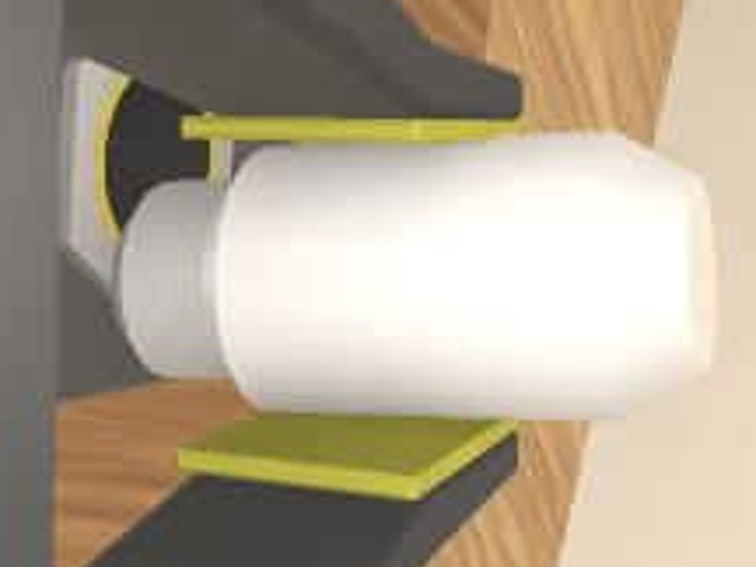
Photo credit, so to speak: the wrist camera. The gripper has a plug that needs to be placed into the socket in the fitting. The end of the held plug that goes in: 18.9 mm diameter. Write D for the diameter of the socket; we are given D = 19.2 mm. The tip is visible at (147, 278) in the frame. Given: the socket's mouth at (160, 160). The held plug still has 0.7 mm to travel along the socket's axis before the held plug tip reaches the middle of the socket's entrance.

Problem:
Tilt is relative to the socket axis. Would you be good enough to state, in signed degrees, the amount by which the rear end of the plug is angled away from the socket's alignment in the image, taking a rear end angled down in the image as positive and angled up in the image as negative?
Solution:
-4°
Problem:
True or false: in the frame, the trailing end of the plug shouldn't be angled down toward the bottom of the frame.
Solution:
False
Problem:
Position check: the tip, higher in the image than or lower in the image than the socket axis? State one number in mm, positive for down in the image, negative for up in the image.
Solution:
11.7
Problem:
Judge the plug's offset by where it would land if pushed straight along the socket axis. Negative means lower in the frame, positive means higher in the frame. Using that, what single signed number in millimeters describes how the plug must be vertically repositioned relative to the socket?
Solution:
+11.7 mm
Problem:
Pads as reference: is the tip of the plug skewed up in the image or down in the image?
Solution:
Down
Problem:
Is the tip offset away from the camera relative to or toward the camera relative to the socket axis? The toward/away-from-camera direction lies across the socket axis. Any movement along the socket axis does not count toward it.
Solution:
Toward
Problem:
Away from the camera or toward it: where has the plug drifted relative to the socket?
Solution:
Toward it
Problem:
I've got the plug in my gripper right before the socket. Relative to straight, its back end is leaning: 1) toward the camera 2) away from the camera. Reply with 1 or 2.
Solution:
2
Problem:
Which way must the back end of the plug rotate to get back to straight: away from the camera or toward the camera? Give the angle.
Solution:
Toward the camera, 2°
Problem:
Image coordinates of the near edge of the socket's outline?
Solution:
(104, 154)
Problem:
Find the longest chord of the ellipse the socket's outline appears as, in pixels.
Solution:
191 px
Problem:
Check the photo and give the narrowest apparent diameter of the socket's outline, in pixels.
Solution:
105 px
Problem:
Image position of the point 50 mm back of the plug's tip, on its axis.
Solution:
(660, 273)
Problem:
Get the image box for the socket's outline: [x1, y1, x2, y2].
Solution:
[103, 65, 209, 256]
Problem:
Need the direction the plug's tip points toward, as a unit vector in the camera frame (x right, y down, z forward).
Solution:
[-0.94, 0.05, 0.35]
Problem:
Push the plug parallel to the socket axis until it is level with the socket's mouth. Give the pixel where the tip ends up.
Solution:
(142, 278)
